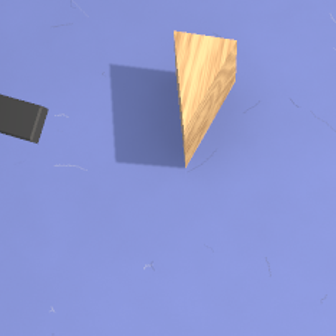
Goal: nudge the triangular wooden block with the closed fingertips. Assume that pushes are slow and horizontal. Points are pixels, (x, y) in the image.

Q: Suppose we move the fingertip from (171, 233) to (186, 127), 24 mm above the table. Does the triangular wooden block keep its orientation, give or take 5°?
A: Yes.
